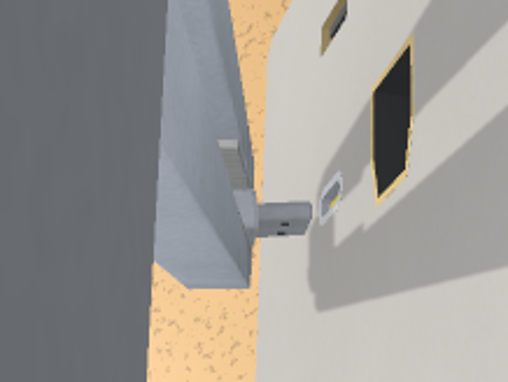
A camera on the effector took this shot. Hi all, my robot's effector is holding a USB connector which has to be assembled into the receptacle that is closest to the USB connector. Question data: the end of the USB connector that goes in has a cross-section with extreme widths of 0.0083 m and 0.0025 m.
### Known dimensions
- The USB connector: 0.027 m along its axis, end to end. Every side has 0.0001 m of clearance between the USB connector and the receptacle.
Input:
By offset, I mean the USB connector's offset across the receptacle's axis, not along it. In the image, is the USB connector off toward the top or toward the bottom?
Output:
Bottom
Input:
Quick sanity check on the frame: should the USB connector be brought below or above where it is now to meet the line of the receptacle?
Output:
Above
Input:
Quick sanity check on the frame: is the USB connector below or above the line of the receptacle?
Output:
Below
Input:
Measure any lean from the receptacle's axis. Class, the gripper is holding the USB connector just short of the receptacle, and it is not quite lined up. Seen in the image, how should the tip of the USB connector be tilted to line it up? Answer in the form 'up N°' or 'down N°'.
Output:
down 9°
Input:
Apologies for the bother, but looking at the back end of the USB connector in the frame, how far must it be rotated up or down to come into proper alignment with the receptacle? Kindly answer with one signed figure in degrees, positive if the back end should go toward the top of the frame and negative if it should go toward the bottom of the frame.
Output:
+9°
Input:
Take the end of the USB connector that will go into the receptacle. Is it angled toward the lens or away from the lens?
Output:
Toward the lens
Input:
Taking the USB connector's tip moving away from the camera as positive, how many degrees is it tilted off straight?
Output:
-4°
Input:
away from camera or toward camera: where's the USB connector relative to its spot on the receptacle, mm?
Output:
away from camera, 4.0 mm
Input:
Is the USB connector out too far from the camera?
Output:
Yes
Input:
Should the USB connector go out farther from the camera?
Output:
No
